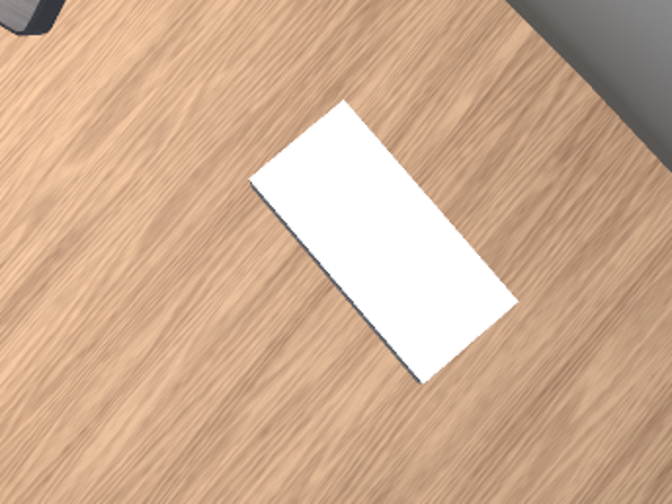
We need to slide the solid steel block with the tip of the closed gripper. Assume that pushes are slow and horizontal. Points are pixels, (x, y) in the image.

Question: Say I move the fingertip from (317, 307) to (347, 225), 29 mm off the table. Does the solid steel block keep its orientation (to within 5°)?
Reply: No.
